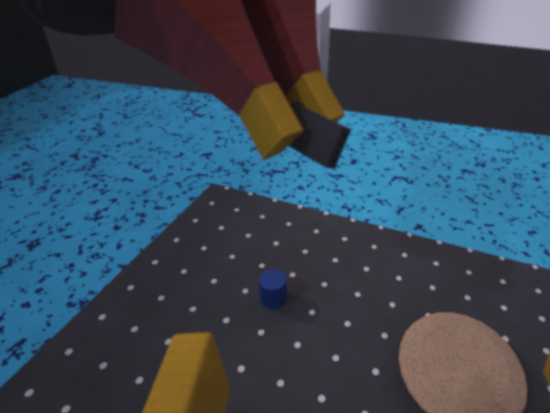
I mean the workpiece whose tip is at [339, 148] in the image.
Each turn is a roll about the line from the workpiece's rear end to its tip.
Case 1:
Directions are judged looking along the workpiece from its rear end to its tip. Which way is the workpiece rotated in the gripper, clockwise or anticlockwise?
anticlockwise

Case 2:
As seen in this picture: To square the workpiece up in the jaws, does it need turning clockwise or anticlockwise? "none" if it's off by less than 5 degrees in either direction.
anticlockwise

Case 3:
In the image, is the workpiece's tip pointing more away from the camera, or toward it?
toward
